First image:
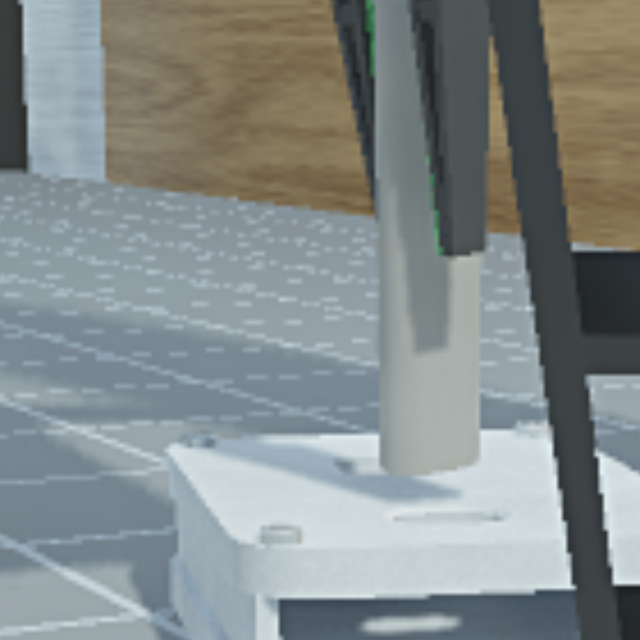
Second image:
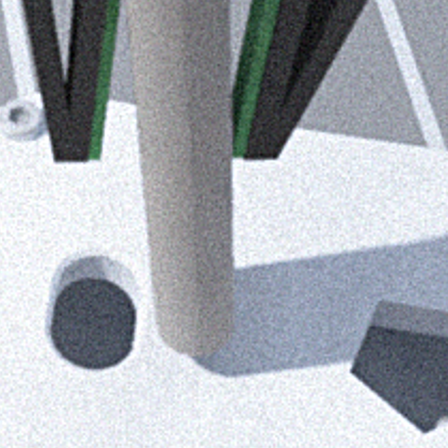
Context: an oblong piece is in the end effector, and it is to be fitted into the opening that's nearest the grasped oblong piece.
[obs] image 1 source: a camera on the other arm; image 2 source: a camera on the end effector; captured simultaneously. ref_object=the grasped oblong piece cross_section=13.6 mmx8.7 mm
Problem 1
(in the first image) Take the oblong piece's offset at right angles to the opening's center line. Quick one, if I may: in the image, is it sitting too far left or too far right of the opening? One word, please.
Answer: left

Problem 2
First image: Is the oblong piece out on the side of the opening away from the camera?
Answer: Yes

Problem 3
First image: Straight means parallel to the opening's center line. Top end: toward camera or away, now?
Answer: toward

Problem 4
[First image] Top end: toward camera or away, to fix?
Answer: away

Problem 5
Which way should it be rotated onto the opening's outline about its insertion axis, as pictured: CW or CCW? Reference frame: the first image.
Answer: CW
